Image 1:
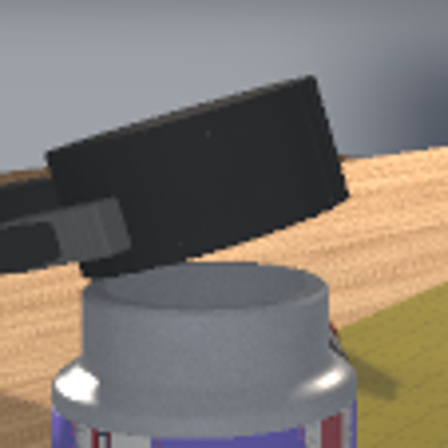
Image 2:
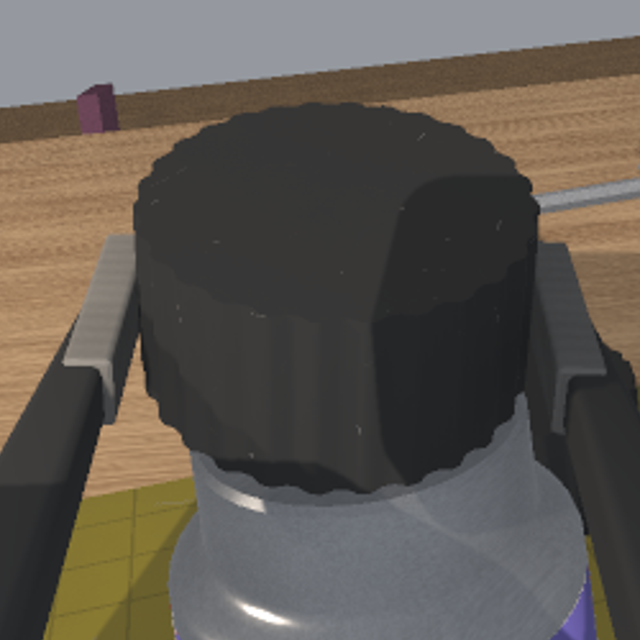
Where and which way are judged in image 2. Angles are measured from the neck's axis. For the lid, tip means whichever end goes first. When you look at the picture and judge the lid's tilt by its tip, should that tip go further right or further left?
The tip should go further right.
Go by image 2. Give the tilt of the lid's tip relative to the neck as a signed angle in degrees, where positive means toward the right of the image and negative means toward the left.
-7°
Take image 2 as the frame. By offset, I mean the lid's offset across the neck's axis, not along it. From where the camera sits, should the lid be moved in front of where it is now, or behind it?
in front
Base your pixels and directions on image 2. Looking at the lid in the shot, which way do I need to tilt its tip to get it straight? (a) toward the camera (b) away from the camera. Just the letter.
a
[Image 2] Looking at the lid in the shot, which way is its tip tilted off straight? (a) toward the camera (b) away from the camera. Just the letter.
b
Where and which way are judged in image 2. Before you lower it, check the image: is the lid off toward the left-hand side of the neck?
Yes
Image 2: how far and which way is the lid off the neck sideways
2.1 mm left
